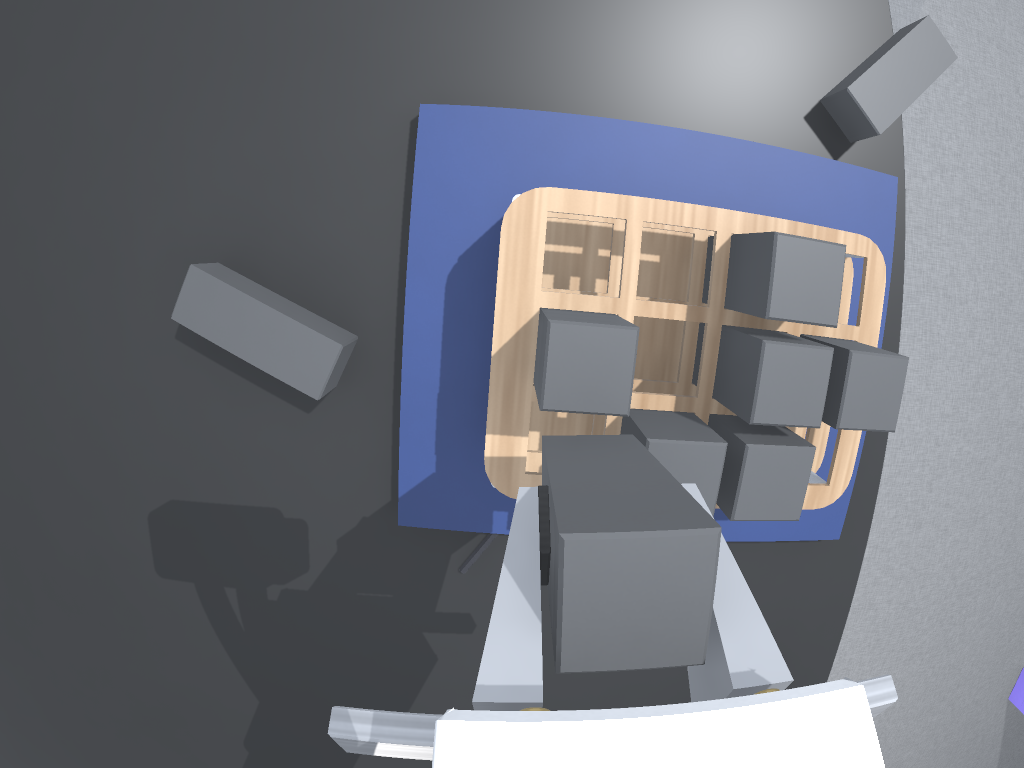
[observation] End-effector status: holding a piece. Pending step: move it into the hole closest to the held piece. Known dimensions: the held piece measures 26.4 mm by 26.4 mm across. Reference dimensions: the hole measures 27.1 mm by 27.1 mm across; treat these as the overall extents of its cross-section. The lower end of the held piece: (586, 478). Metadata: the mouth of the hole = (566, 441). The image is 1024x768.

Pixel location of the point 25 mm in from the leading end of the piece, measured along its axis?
(597, 504)
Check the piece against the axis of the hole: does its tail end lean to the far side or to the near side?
Near side
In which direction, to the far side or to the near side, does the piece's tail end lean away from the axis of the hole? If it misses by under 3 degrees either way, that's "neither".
Near side
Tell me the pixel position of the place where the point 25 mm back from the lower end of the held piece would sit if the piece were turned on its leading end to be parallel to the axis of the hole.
(599, 514)
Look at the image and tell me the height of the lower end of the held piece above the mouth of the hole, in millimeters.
38
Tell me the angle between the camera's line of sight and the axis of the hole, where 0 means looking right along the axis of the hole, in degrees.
19
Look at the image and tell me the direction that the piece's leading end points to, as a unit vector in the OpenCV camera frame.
[0.02, -0.10, 0.99]
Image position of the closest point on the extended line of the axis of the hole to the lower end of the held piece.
(579, 481)
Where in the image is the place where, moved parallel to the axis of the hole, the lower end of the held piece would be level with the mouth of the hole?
(572, 438)
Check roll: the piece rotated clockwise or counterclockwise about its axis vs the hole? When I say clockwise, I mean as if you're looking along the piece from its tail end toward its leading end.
Counterclockwise
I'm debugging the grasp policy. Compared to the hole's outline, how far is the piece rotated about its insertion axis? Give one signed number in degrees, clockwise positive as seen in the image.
-5°
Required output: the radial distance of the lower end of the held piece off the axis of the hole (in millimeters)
2
